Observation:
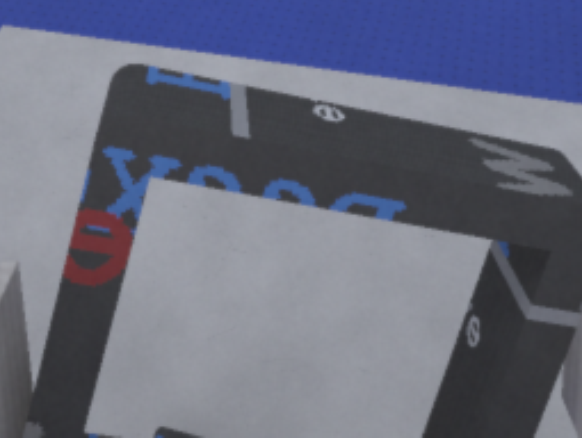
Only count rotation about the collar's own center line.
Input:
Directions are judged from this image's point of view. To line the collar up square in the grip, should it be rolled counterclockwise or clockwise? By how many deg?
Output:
17° counterclockwise
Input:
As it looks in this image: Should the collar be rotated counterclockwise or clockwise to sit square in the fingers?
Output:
counterclockwise
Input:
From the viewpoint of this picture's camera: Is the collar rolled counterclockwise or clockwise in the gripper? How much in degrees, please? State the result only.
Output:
17° clockwise
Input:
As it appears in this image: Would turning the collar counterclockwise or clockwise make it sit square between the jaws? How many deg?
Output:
17° counterclockwise
